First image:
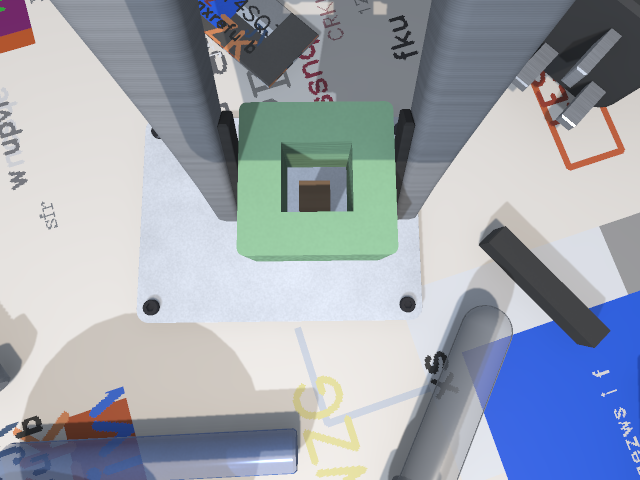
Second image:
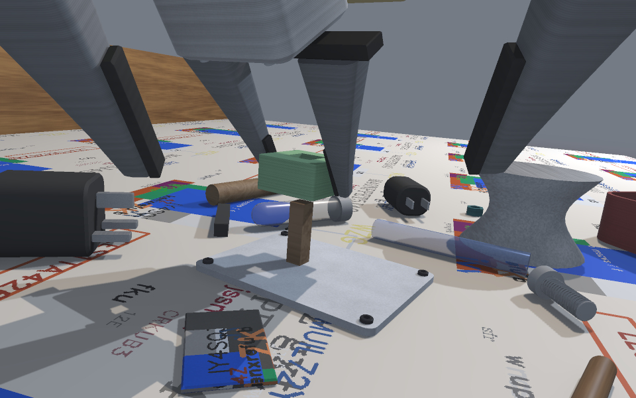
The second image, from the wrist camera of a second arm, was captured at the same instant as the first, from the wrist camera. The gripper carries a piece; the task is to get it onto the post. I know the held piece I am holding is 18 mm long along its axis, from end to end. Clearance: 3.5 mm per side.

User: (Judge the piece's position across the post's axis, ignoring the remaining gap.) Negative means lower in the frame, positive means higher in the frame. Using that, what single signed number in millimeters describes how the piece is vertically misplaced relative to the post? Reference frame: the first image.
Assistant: -1.6 mm
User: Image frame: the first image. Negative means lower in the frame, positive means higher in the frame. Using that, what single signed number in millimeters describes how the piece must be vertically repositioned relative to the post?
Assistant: +1.6 mm
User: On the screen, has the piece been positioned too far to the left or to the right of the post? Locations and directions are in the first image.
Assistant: It has been positioned too far to the right.
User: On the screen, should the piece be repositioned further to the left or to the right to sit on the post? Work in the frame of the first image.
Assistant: It should be repositioned further to the left.
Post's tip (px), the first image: (314, 195)
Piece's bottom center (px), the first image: (317, 195)
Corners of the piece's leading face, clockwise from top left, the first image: (252, 134), (380, 133), (384, 260), (251, 261)
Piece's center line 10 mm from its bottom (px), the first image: (316, 185)
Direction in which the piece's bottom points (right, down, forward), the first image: [-0.01, 0.13, 0.99]
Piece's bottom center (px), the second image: (303, 190)
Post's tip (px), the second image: (301, 201)
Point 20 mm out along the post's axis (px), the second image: (304, 163)
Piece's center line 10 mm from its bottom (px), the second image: (304, 171)
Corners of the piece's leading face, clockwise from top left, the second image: (256, 188), (296, 180), (348, 191), (312, 201)
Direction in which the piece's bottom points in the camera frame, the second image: [-0.08, 0.97, 0.23]
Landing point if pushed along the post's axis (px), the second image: (302, 201)
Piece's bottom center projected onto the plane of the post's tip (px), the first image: (317, 201)
